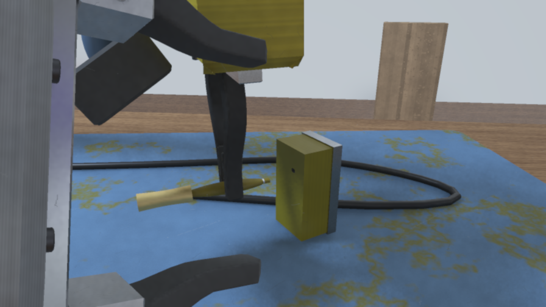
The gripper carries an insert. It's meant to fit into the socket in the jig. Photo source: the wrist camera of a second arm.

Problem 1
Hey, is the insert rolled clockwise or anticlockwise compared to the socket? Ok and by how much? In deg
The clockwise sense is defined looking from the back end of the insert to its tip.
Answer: Hard to tell from this view: somewhere between 25° clockwise and 58° anticlockwise. A closer look or another angle would help.

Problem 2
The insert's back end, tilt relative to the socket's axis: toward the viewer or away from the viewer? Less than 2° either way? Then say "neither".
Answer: Away

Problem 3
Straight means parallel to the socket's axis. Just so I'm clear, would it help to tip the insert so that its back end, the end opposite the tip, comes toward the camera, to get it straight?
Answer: Yes

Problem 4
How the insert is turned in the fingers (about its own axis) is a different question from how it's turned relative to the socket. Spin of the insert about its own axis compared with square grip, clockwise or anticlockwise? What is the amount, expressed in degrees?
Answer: Can't tell exactly from this view: somewhere between 55° clockwise and 27° anticlockwise. I'd look again from closer, or from another side.

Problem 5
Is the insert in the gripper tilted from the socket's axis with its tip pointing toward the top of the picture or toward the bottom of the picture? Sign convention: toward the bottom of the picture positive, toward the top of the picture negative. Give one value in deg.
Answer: 4

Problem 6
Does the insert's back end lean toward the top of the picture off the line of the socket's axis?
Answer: Yes

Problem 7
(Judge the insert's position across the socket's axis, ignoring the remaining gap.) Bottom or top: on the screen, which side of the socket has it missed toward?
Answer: bottom

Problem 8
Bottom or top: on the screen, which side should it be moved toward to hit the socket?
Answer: top

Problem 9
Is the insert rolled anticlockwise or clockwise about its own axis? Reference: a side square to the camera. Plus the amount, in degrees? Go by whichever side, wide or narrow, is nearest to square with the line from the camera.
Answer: Can't tell exactly from this view: probably between 86° clockwise and 4° clockwise. I'd look again from closer, or from another side.
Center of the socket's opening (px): (293, 170)
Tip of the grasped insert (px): (269, 180)
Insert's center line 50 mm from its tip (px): (190, 193)
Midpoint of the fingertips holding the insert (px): (231, 191)
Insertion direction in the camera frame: [0.85, -0.19, 0.49]
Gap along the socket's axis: 20.3 mm
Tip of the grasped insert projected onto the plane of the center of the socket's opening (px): (295, 173)
